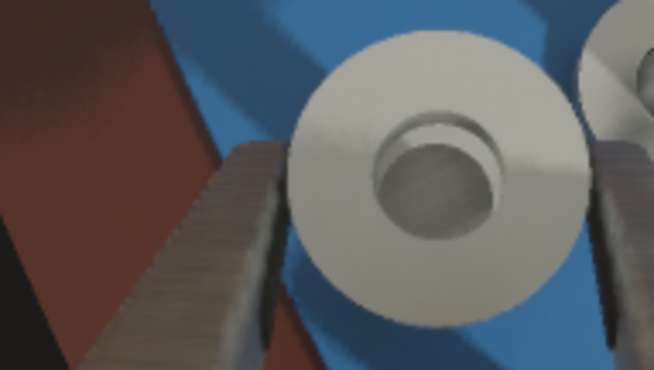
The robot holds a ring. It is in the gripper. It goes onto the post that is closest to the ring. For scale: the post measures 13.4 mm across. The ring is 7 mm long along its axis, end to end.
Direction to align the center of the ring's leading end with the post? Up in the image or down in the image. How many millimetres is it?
1.0 mm down
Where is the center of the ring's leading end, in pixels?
(438, 185)
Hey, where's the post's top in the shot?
(435, 199)
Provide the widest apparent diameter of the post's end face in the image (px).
114
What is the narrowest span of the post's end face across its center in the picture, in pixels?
111
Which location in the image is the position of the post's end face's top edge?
(435, 143)
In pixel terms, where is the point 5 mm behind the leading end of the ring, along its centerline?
(438, 177)
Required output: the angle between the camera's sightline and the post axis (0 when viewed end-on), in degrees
5
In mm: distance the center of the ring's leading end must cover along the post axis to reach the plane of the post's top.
Unclear from nearly end-on: probably 0 to 13 mm. A look from the side would settle it.
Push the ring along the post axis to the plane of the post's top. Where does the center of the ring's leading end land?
(435, 191)
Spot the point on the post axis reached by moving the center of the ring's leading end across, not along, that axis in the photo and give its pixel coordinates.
(438, 193)
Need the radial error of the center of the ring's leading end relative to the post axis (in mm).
1.0
